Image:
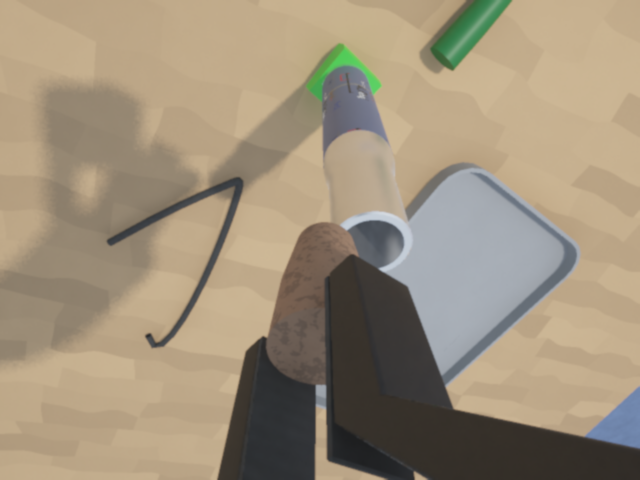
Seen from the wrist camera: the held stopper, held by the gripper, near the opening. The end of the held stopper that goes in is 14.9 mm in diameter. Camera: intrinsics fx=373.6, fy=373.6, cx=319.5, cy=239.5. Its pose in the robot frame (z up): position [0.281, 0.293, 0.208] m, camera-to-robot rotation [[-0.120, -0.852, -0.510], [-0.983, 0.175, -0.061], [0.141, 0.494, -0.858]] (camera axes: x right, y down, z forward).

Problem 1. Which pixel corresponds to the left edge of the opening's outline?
(339, 249)
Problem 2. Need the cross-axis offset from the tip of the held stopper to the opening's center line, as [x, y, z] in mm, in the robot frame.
[-10.8, -10.2, 0.1]
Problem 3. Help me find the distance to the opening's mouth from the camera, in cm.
9.0 cm
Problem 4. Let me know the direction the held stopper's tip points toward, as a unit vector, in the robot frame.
[0.03, -0.17, -0.98]
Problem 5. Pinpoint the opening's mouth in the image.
(371, 246)
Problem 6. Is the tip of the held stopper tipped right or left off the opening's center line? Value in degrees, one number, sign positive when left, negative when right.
-0.7
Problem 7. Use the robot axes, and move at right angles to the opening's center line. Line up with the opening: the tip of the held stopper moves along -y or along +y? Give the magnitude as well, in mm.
10.2 mm -y
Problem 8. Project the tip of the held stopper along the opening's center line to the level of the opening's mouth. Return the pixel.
(324, 213)
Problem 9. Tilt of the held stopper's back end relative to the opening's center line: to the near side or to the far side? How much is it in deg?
6.7° to the near side
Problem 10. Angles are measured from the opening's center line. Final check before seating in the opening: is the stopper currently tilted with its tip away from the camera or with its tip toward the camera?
It is tilted with its tip 6.7° away from the camera.
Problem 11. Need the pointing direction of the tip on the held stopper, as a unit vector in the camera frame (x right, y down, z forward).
[0.03, -0.54, 0.84]
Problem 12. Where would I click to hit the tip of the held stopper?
(325, 246)
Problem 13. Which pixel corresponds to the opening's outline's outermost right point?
(404, 242)
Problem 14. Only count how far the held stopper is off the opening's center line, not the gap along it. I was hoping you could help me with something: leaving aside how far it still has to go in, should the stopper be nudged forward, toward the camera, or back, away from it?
back
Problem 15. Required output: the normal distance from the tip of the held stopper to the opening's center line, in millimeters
14.8
